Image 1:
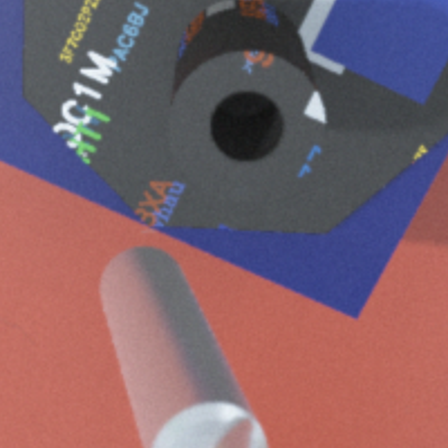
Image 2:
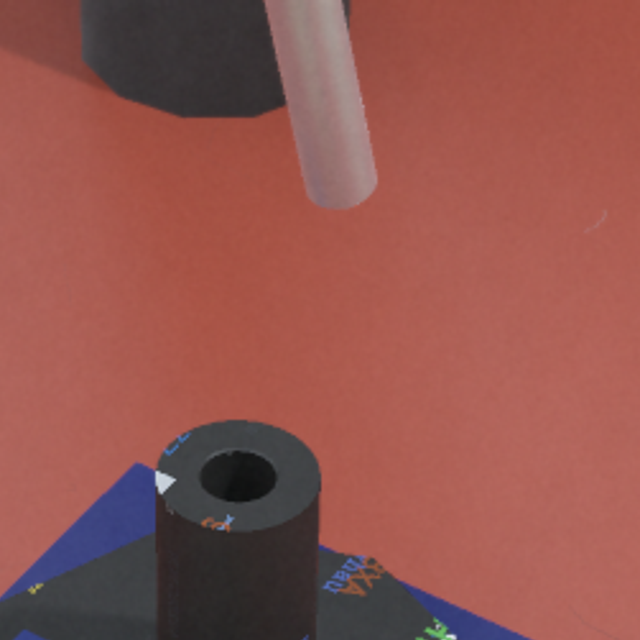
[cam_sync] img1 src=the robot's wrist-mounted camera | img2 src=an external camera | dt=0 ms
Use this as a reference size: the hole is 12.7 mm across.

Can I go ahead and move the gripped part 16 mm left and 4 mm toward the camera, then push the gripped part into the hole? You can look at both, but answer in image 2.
No. Tilt the gripped part's back end 11° right and 4° away from the camera, pivoting on its leading end. Then make that move, and slide it straight in.
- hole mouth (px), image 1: (246, 127)
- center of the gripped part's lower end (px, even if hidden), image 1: (141, 284)
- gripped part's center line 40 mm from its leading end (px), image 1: (188, 405)
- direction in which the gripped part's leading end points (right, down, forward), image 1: [-0.20, -0.19, 0.96]
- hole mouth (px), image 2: (238, 474)
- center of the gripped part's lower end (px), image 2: (342, 189)
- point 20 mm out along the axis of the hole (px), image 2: (239, 381)
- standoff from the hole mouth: 56 mm
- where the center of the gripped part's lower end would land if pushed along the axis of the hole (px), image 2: (333, 462)
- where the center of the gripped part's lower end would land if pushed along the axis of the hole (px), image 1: (159, 157)

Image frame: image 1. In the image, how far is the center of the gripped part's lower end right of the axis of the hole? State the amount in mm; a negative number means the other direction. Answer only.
-15

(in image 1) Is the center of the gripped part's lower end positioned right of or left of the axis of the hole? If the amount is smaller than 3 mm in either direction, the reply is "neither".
left
